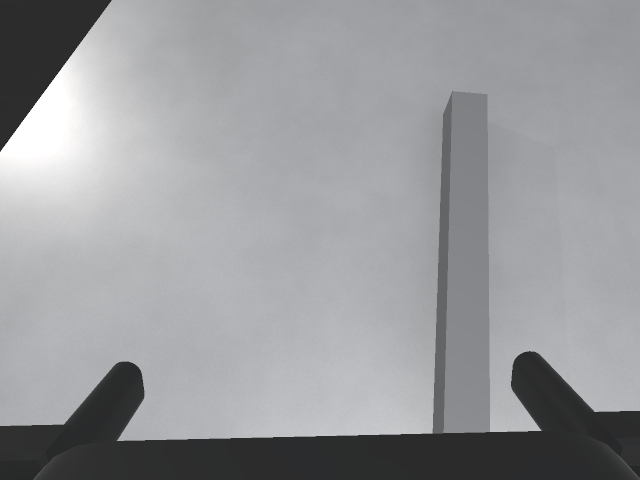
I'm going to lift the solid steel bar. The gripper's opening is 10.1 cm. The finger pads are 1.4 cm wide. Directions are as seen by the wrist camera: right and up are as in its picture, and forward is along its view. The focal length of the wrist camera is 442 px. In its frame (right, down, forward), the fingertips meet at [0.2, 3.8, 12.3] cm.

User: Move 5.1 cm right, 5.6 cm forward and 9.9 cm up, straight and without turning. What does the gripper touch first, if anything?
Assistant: Nothing

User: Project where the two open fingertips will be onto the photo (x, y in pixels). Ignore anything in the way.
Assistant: [325, 92] and [575, 85]
